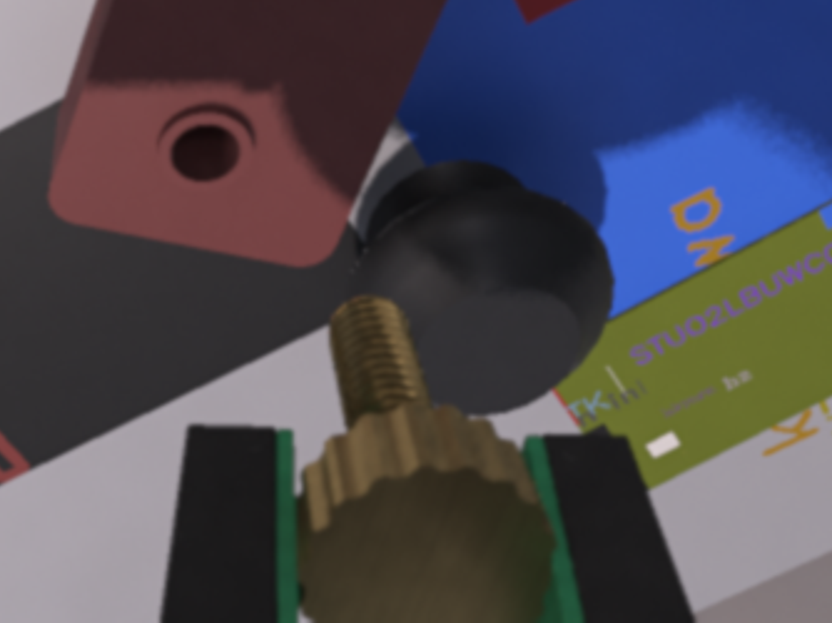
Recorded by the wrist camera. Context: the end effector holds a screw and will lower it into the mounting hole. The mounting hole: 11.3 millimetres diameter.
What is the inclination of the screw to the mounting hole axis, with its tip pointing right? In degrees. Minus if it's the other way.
1
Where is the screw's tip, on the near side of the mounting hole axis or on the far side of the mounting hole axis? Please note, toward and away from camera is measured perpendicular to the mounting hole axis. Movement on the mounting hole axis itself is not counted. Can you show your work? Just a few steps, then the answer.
Tip at (367, 328), mounting hole at (205, 153)
Gap along the axis ≈ 44.7 mm
Pushed straight in, it lands at (312, 111)
Its miss has a component of 22.0 px to the near side
Scale that way ≈ 5.16 px/mm
Offset = 22.0 / 5.16 = 4.3 mm
Answer: Near side
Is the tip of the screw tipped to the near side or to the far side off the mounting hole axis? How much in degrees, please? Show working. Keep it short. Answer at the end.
If it were straight, the screw would be seen about 47° from end-on
It's seen about 38° from end-on
Its rear end leans 47 - 38 = 9° to the near side, so its tip points to the far side
Answer: Far side, 9 degrees
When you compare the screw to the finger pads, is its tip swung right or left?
Left
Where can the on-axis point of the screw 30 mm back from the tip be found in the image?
(419, 539)
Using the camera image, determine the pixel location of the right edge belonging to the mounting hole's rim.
(239, 146)
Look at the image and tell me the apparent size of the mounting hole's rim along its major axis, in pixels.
71 px
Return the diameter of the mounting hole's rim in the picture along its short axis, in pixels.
57 px
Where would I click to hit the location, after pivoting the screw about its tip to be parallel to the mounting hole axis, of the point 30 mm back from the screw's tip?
(429, 574)
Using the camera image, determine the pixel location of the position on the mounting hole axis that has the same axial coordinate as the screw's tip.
(226, 383)
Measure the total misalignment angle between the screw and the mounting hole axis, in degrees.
9 degrees
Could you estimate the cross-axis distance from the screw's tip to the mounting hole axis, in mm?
18.4 mm
